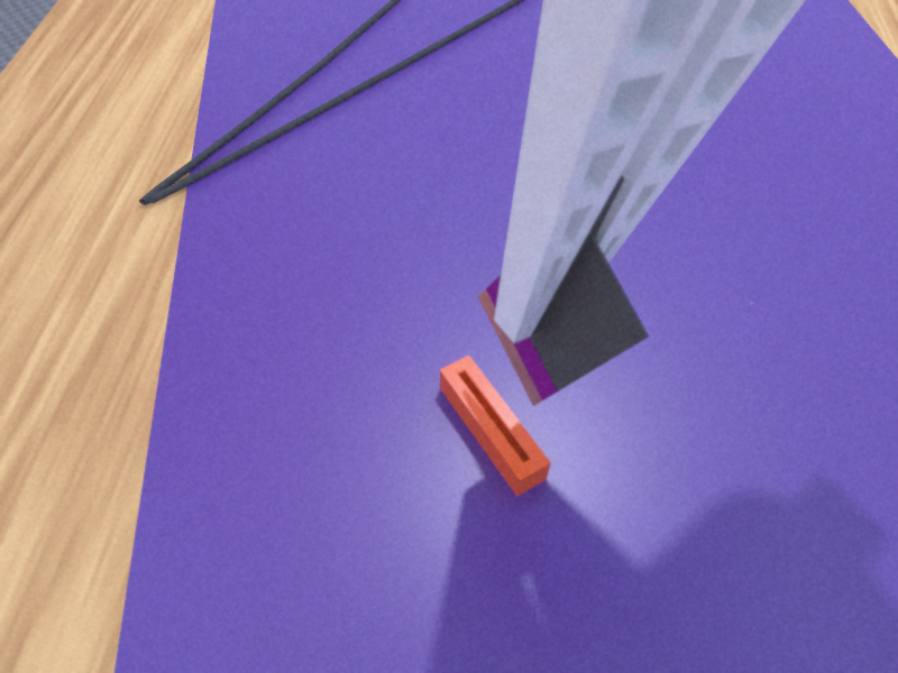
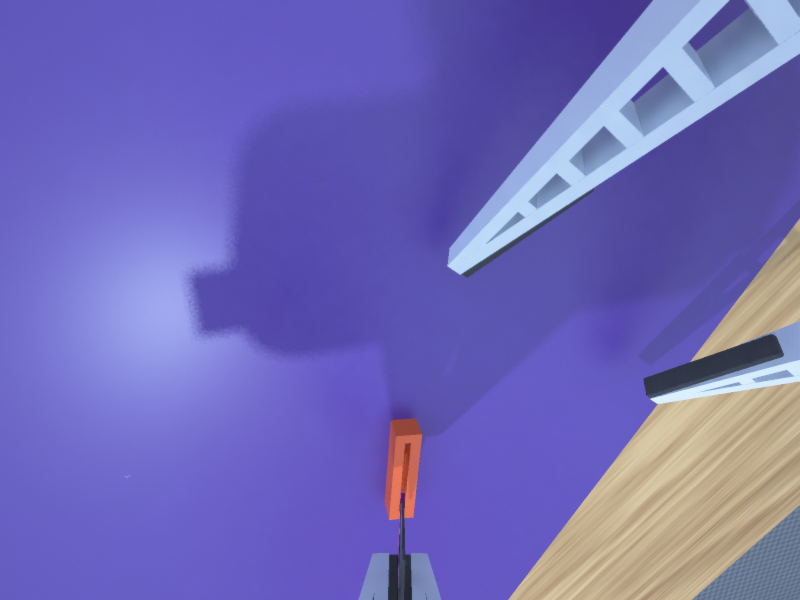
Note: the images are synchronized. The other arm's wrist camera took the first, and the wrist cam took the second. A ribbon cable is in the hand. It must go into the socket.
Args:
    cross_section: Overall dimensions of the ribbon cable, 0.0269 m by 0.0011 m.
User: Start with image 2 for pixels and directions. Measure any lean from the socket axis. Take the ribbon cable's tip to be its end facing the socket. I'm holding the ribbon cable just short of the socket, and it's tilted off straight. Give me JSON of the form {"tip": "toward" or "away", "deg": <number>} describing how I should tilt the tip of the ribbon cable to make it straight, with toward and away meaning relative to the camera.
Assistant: {"tip": "toward", "deg": 25.1}
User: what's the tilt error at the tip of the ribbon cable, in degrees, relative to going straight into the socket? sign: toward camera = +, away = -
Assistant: -25.1°
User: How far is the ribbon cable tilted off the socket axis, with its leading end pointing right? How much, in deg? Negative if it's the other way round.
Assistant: 6.2
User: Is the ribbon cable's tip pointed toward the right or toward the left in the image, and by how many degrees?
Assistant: Toward the right, 6.2°
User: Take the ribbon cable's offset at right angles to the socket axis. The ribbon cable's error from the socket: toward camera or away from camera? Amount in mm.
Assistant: Away from camera, 2.2 mm.
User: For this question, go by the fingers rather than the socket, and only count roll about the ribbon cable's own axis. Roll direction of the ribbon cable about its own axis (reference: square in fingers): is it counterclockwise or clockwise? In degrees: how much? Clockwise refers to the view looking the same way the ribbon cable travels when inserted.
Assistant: clockwise, 2.4 degrees
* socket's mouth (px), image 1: x=493, y=414
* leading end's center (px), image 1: x=506, y=349
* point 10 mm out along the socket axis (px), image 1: x=495, y=390
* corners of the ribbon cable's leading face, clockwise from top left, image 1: x=477, y=297, x=481, y=295, x=536, y=404, x=532, y=405
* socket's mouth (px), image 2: x=405, y=478
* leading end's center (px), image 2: x=400, y=533
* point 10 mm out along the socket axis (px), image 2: x=412, y=502
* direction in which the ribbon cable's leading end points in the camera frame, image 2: [0.00, 0.01, 1.00]
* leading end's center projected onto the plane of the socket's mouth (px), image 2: x=389, y=489
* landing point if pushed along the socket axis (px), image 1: x=501, y=393
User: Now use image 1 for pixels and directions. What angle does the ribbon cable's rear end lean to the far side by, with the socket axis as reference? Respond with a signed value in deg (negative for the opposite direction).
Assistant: -9.7
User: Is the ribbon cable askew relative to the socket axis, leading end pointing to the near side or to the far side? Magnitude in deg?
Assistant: far side, 9.7 degrees
